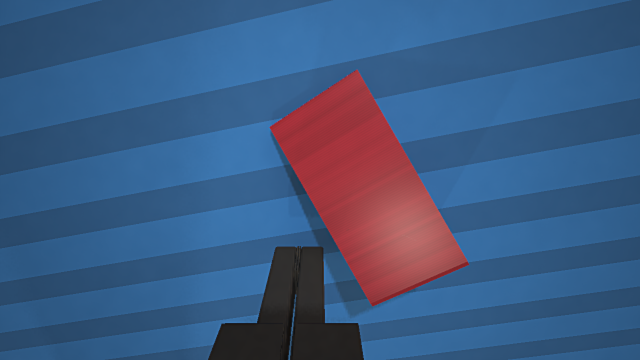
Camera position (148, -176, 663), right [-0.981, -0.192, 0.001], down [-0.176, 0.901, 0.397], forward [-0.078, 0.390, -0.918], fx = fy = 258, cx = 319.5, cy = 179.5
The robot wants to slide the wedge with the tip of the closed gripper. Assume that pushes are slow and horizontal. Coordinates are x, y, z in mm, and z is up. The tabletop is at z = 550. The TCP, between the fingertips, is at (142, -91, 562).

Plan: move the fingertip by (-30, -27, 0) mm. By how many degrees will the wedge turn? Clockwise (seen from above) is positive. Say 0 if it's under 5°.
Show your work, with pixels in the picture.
The push goes from (299, 257) to (374, 221).
In the picture, it goes mostly right.
The center of mass is at (375, 206).
The push's line passes below the center of mass.
Pushing right, below the center of mass, turns it counterclockwise.
Answer: -25

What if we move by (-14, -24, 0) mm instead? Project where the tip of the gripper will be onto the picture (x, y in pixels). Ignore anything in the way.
(338, 220)

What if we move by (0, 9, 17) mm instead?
(293, 299)

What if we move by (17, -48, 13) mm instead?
(272, 172)
